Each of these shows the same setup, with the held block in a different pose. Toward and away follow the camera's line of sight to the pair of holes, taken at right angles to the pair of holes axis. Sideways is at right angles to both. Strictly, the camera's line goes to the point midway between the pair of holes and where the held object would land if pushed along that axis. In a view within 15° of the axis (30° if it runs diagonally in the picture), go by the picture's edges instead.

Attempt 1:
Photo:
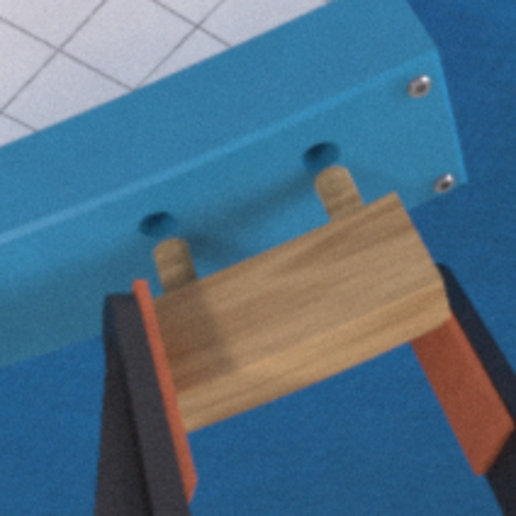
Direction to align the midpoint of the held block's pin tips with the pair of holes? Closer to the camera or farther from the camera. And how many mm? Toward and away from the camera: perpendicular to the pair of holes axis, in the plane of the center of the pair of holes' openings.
Closer, 4.3 mm

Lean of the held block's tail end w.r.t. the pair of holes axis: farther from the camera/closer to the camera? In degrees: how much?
Closer, 1 deg

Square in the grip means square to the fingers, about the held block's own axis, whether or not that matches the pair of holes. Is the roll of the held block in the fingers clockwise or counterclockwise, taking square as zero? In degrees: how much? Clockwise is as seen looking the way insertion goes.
Counterclockwise, 29 deg

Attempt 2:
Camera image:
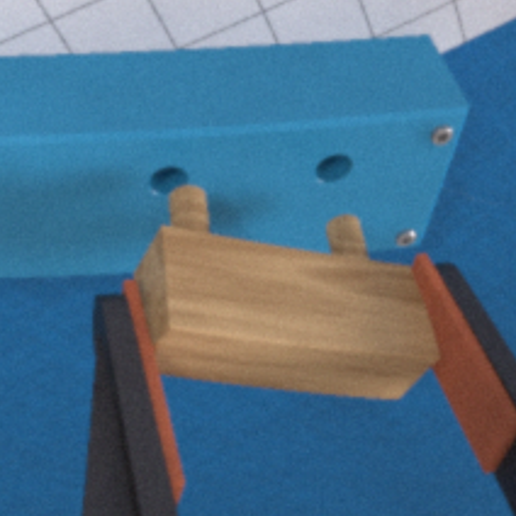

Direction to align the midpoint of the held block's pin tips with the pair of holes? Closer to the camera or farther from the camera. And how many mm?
Closer, 2.4 mm

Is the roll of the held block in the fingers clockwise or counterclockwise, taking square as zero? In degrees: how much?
Clockwise, 12 deg

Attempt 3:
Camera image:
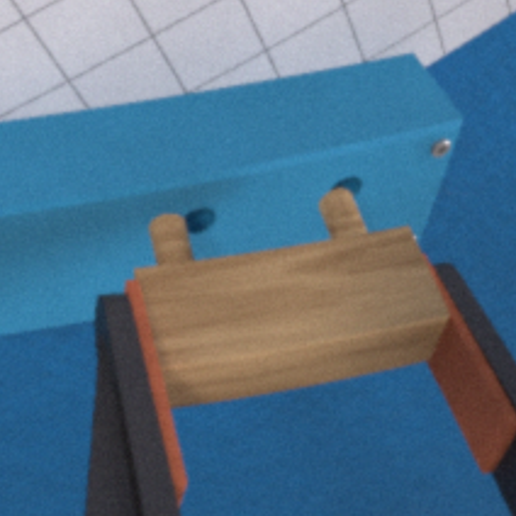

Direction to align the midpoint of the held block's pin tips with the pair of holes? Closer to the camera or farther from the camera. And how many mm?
Farther, 13.9 mm

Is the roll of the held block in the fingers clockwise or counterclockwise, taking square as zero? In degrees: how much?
Counterclockwise, 6 deg

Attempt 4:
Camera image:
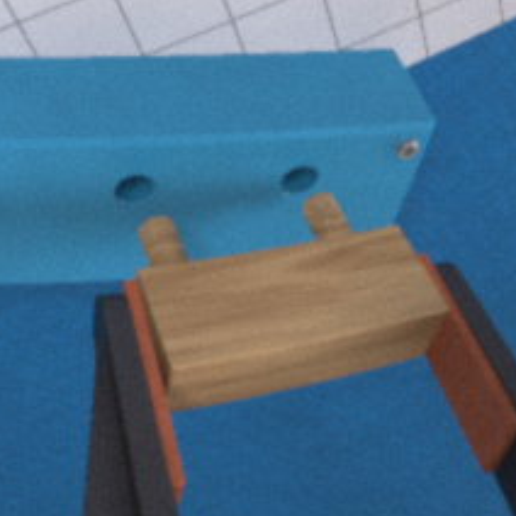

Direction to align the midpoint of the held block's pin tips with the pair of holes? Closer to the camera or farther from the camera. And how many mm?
Closer, 2.6 mm

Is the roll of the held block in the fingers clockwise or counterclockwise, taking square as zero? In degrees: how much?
0 deg

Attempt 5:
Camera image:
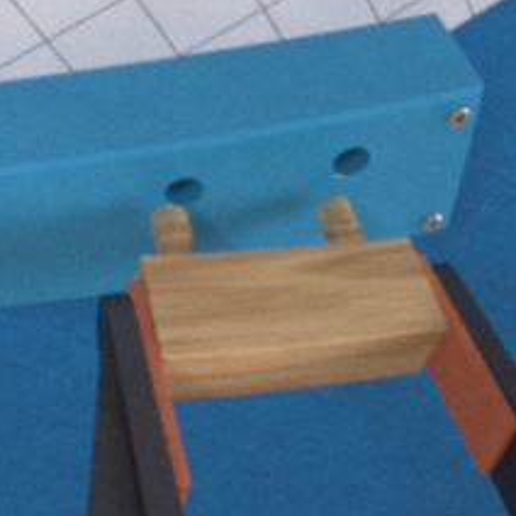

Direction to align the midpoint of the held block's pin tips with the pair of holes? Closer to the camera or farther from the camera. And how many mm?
Closer, 3.5 mm

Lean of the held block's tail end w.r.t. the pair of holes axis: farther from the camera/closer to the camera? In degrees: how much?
0 deg

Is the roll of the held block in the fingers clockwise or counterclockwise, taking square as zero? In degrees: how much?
Clockwise, 1 deg

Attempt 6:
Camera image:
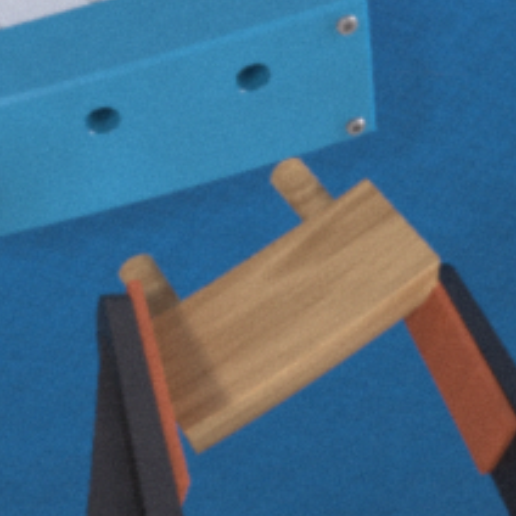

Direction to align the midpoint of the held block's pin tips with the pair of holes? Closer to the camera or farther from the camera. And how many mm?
0.0 mm

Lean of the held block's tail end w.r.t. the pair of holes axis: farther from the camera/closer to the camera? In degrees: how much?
Farther, 9 deg

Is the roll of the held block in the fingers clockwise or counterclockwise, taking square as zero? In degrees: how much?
Counterclockwise, 23 deg
